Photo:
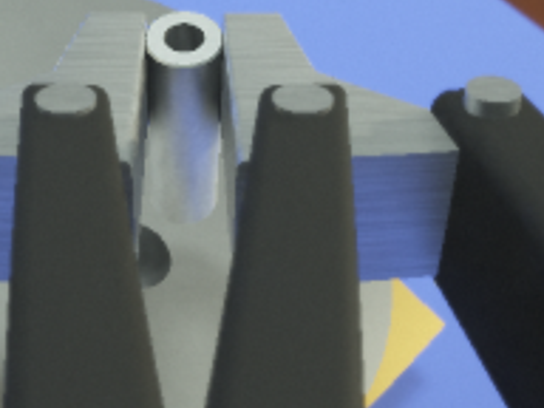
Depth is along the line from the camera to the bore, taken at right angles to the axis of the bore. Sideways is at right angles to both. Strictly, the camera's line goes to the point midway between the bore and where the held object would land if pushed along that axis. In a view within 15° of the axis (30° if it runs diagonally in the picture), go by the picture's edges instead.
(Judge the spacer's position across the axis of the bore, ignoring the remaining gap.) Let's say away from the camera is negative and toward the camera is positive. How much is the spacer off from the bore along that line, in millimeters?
-1.0 mm

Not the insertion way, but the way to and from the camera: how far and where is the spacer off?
1.0 mm too far from the camera

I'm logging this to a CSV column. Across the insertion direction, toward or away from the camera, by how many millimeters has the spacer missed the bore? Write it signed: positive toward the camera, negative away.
-1.0

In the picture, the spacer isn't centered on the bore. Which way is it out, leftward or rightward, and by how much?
Rightward, 1.4 mm

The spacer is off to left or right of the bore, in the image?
Right

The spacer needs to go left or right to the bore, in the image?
Left

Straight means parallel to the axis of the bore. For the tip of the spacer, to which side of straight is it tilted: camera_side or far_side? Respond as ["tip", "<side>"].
["tip", "far_side"]

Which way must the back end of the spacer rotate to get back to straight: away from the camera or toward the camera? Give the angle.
Away from the camera, 10.6°

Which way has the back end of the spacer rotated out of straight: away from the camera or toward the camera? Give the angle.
Toward the camera, 10.6°

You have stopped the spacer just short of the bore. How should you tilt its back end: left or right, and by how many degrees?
Right, 17.6°

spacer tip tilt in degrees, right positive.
17.6

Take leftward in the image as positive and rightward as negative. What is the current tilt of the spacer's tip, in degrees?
-17.6°
